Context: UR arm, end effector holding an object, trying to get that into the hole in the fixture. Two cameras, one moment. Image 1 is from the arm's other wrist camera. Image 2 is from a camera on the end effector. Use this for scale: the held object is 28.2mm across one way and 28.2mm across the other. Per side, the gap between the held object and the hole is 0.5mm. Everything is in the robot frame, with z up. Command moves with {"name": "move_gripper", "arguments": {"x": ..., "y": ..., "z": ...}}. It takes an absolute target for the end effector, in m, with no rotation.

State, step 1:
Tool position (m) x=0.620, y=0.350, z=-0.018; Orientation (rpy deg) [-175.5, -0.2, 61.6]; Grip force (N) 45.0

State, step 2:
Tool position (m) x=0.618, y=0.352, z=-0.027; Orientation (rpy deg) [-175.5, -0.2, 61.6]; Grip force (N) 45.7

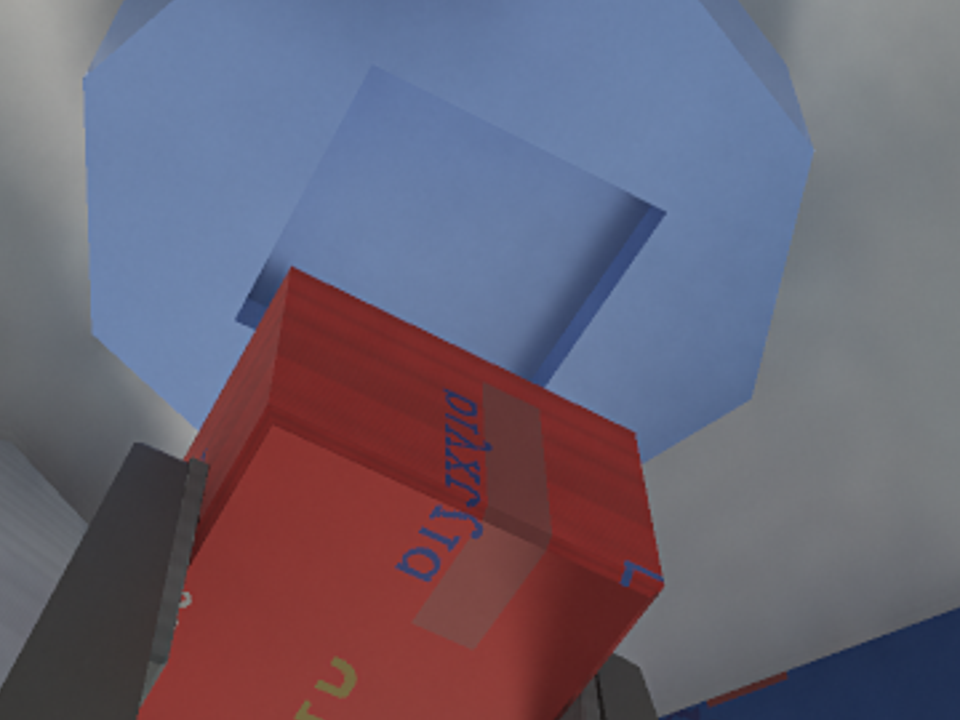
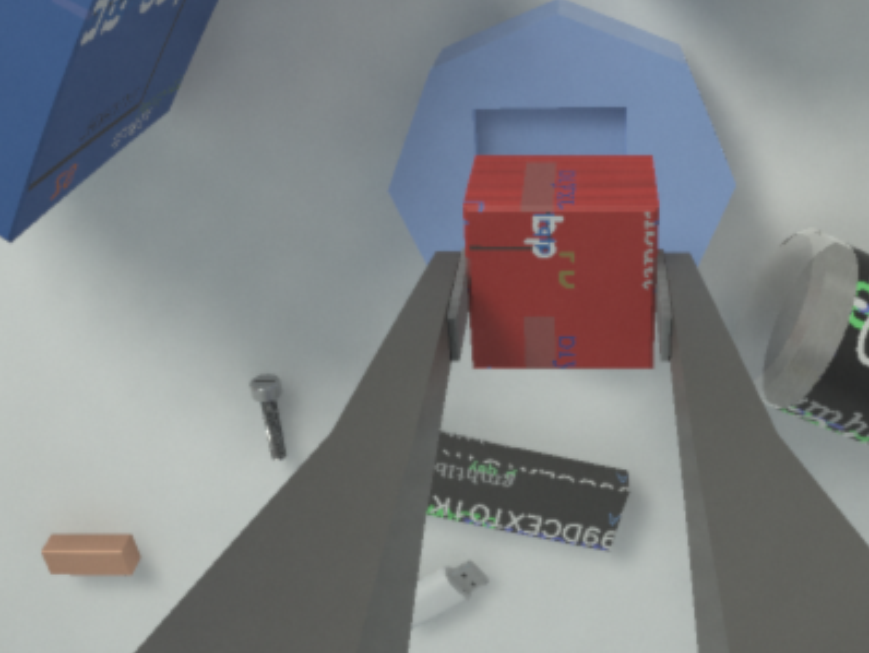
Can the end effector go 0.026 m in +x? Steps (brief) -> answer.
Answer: Now at x=0.618, y=0.352, z=-0.027
Move by x=0.026, y=0.000, z=0.000
x: 0.618 + 0.026 = 0.644
y: 0.352 + 0.000 = 0.352
z: -0.027 + 0.000 = -0.027
=> {"name": "move_gripper", "arguments": {"x": 0.644, "y": 0.352, "z": -0.027}}

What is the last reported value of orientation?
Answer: [-175.5, -0.2, 61.6]
